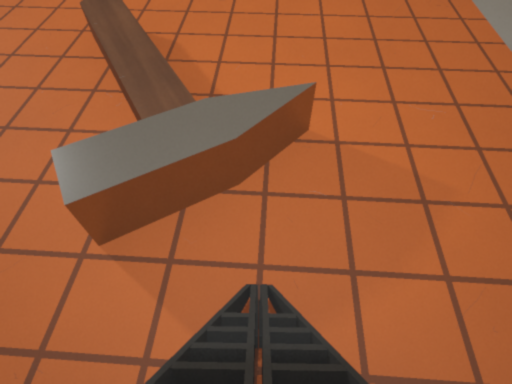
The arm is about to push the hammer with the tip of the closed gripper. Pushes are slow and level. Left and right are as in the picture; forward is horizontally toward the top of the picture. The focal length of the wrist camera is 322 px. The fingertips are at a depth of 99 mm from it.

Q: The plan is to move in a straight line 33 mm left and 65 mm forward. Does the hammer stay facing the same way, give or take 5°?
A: Yes.

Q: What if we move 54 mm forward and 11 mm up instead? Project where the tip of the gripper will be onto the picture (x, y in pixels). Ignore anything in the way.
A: [258, 140]

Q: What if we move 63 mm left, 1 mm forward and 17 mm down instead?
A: [80, 305]

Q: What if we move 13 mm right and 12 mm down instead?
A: [298, 302]

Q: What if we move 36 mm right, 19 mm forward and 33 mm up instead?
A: [395, 171]
